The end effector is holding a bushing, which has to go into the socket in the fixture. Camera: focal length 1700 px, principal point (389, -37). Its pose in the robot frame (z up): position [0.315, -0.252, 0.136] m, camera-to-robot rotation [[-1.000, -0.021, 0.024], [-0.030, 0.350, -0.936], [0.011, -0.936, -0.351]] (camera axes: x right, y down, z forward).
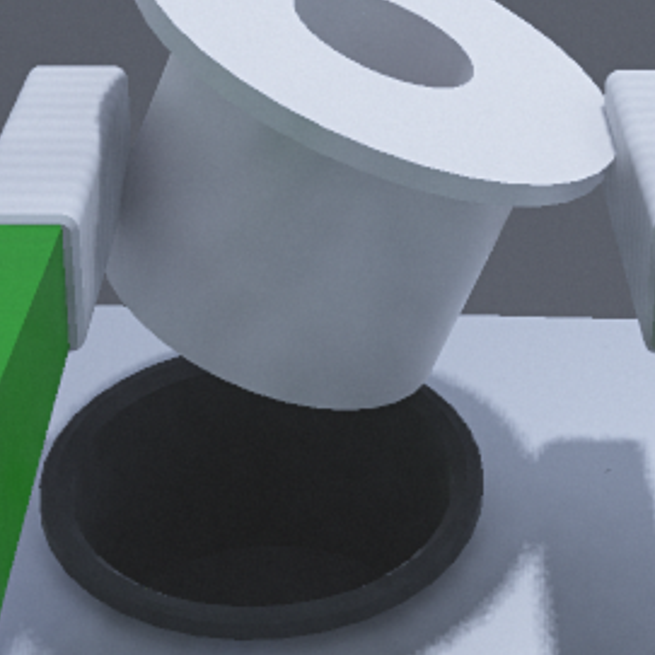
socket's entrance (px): (263, 463)
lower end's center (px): (271, 288)
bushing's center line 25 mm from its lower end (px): (379, 46)
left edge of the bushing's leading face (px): (99, 235)
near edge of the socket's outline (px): (264, 595)
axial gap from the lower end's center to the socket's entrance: 0.010 m
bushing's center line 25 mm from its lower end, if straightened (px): (267, 25)
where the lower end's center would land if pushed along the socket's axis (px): (272, 388)
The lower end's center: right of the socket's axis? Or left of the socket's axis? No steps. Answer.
right
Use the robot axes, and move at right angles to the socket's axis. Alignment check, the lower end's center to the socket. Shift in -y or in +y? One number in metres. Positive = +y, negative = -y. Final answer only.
0.011
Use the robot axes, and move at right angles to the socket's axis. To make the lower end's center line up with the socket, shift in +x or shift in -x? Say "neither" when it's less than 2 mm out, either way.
neither
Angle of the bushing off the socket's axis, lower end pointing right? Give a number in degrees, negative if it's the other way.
-22
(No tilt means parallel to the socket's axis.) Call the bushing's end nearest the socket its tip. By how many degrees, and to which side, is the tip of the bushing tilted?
22° to the left
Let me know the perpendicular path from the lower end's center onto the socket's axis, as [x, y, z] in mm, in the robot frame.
[-0.2, 10.8, 0.0]
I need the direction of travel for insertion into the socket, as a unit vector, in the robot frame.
[0.00, 0.00, -1.00]
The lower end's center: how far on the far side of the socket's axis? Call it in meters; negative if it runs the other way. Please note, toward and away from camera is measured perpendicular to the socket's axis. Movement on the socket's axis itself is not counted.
0.011
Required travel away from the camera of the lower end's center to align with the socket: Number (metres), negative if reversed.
-0.011
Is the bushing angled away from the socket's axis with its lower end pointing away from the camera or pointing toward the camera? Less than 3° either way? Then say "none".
none
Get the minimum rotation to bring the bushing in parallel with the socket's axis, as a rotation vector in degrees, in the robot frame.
[-1, 22, 0]
